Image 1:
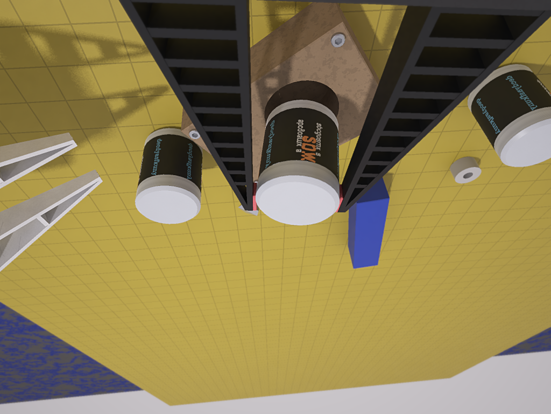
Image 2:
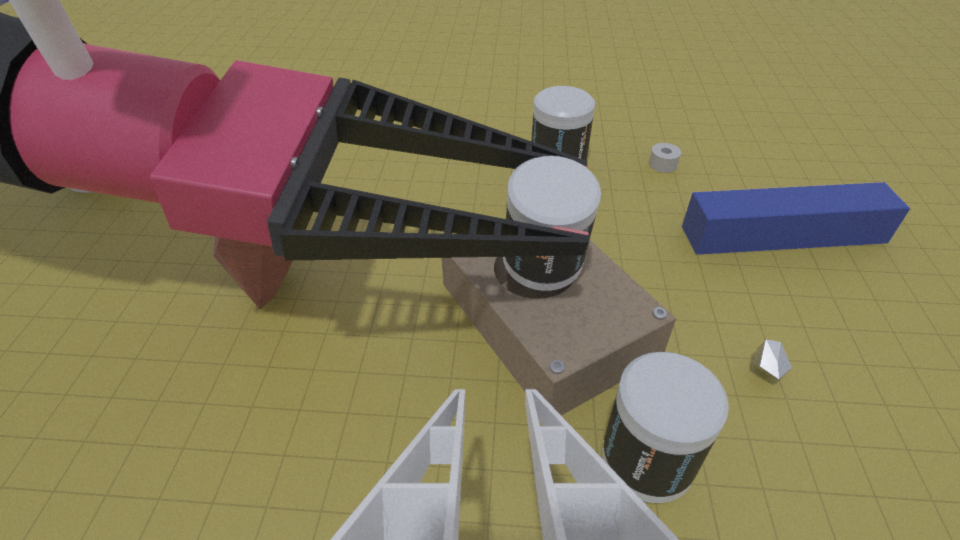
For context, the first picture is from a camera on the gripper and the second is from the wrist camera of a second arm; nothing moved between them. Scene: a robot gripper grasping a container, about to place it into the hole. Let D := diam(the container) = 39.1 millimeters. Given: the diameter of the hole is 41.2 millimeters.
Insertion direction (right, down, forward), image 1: [-0.09, -0.80, 0.59]
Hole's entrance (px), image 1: (301, 112)
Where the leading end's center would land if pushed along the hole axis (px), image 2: (541, 269)
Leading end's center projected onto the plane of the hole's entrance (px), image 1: (300, 117)
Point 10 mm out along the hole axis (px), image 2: (536, 253)
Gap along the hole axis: 6.9 mm
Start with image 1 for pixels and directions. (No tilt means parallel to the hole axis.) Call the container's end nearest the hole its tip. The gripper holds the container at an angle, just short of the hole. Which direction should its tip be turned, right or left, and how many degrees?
Left, 10 degrees
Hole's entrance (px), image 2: (534, 268)
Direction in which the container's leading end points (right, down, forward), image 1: [0.09, -0.82, 0.57]
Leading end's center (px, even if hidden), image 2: (542, 259)
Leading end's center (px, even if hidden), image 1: (302, 126)
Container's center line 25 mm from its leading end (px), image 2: (547, 227)
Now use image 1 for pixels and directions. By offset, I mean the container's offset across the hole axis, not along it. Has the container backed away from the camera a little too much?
Yes
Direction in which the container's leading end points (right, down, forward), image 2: [-0.01, 0.59, 0.81]
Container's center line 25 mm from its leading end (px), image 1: (299, 160)
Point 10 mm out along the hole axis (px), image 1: (304, 125)
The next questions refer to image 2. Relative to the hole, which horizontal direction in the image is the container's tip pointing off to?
Left
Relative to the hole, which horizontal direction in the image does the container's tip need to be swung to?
Right
